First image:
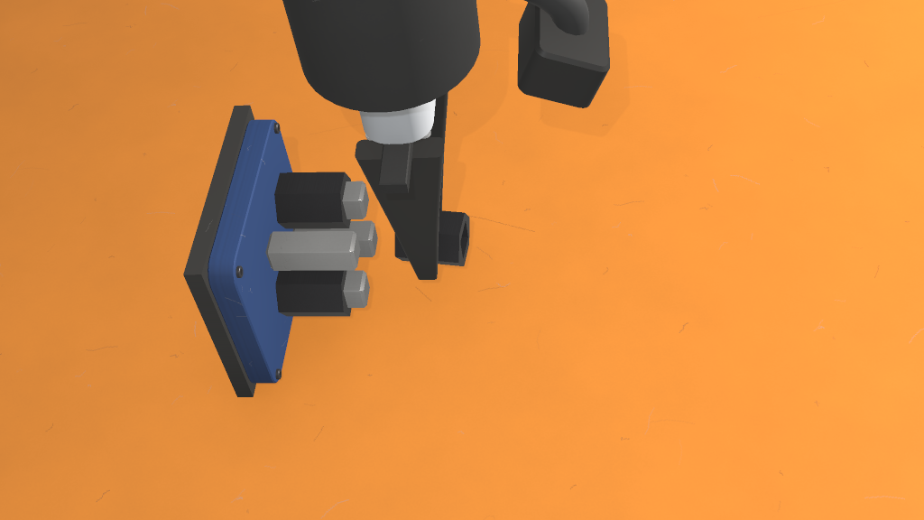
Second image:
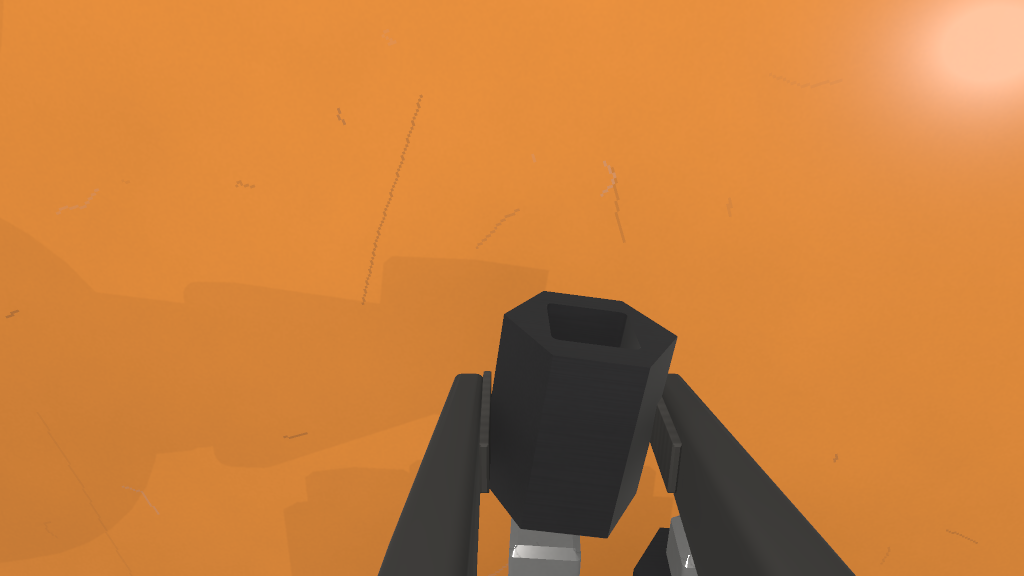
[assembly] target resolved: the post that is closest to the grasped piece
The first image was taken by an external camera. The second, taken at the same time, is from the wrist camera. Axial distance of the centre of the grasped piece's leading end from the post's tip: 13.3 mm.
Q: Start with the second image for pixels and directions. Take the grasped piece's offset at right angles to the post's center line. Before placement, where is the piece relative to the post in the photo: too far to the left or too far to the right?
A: It's too far to the right.

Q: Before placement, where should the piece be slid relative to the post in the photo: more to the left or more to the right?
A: It should be slid more to the left.

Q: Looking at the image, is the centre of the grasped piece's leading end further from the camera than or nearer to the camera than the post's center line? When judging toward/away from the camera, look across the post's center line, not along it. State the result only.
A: Nearer

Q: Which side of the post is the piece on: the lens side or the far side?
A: the lens side

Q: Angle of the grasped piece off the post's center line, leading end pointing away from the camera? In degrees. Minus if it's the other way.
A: -1

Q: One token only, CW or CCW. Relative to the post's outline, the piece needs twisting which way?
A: CW

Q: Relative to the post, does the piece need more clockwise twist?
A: Yes.

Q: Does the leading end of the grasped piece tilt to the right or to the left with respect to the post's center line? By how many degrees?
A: Left, 7°

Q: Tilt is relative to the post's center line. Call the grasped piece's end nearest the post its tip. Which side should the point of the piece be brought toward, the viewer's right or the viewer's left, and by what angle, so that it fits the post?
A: The viewer's right, 7°
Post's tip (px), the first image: (375, 239)
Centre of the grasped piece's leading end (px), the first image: (401, 234)
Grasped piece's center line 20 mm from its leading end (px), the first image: (443, 237)
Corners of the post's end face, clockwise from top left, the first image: (374, 223), (378, 238), (375, 254), (371, 240)
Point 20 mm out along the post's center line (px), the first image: (417, 238)
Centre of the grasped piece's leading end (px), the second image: (557, 485)
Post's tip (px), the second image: (545, 526)
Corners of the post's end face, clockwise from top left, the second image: (517, 505), (573, 508), (575, 549), (515, 546)
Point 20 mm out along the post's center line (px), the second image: (550, 434)
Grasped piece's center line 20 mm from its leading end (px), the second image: (579, 382)
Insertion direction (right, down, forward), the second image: [-0.02, 0.93, 0.38]
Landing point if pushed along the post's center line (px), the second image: (554, 547)
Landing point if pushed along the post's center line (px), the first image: (373, 234)
